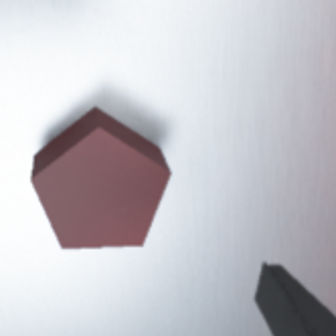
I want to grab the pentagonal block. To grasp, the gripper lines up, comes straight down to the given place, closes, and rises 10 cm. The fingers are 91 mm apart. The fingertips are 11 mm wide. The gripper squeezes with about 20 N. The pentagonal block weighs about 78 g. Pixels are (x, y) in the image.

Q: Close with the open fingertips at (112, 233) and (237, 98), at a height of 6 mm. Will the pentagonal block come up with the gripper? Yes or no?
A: No
